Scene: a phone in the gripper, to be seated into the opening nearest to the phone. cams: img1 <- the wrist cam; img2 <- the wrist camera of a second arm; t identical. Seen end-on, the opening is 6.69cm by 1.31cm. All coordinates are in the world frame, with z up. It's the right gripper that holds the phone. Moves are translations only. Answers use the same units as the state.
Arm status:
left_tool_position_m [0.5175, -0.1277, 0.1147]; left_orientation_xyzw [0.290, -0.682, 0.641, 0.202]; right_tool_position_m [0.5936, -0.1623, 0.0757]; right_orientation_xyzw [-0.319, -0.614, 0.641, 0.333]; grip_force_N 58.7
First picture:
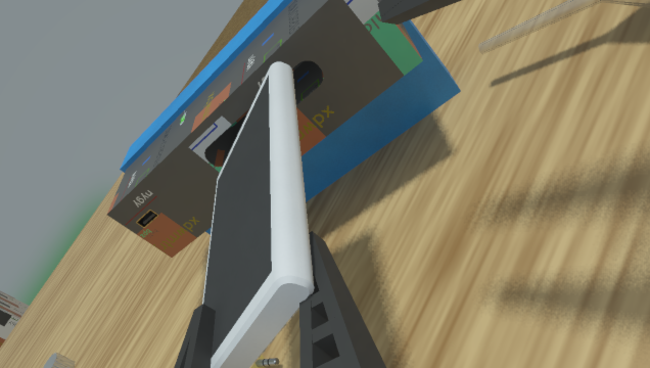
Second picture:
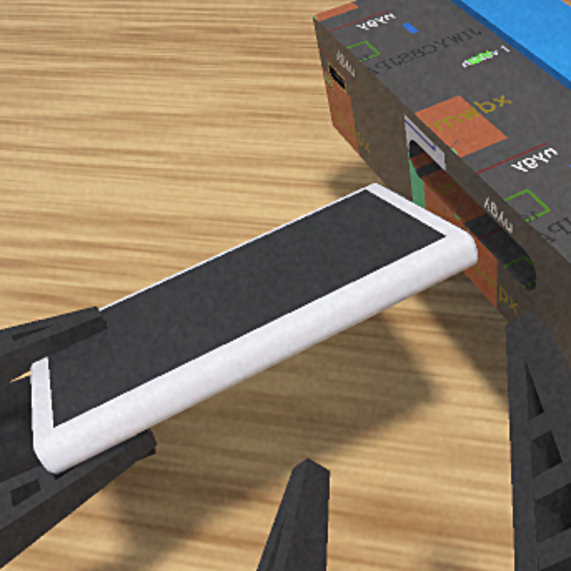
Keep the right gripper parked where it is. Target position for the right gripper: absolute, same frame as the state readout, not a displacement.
[0.5936, -0.1623, 0.0757]
